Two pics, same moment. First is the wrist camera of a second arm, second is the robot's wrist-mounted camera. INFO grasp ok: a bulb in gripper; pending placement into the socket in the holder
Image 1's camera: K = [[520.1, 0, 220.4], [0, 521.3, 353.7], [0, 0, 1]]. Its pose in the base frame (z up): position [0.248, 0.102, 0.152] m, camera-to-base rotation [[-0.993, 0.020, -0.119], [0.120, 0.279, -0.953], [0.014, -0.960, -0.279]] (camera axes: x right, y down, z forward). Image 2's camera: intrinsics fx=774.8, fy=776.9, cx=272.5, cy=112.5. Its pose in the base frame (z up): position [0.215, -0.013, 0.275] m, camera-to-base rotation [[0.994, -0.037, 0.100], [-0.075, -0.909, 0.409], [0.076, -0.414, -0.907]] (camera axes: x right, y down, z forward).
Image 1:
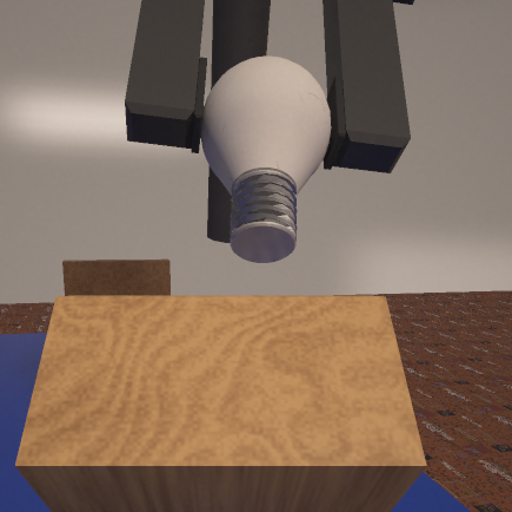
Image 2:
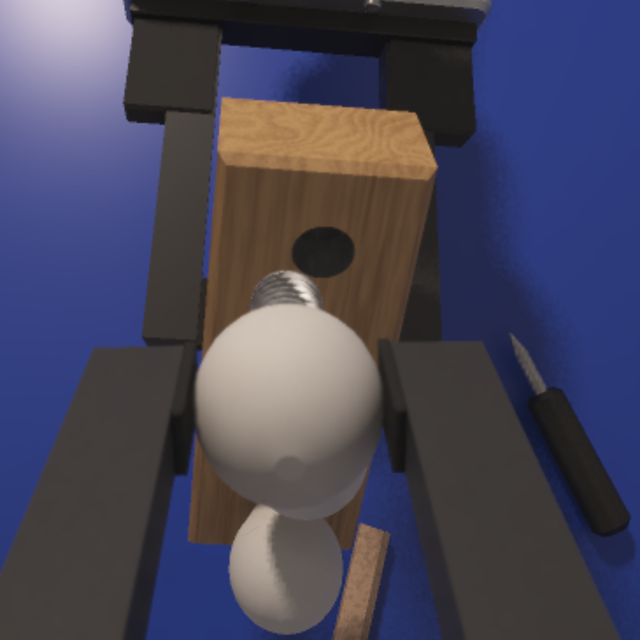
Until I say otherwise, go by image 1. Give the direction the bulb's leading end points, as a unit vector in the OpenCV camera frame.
[-0.05, 0.91, -0.40]
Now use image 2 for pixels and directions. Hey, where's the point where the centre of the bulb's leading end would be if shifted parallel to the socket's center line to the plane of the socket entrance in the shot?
(282, 223)
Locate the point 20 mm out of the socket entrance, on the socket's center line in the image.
(332, 323)
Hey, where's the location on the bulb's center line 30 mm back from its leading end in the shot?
(288, 417)
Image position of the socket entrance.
(323, 252)
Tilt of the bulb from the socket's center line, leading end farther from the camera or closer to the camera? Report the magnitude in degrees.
farther, 12°
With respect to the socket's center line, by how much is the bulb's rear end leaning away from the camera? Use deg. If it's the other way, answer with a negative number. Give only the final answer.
-12
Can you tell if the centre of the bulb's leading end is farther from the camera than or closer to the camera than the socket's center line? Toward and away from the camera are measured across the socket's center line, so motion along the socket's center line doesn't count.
closer
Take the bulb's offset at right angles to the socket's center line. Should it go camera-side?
No.
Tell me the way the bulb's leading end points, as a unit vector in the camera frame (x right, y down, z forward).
[0.01, -0.26, 0.96]
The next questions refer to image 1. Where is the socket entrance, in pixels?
(211, 372)
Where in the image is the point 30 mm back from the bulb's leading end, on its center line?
(265, 119)
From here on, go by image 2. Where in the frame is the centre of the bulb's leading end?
(286, 301)
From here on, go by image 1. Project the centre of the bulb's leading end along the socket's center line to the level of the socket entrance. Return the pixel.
(269, 349)
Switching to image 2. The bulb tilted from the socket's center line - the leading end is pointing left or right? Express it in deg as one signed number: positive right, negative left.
0
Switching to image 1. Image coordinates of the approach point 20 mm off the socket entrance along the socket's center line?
(212, 279)
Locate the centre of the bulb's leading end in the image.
(262, 245)
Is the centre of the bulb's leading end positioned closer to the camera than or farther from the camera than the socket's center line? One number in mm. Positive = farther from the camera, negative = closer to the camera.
-5.8
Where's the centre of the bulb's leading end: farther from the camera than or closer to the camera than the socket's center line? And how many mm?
closer, 5.8 mm
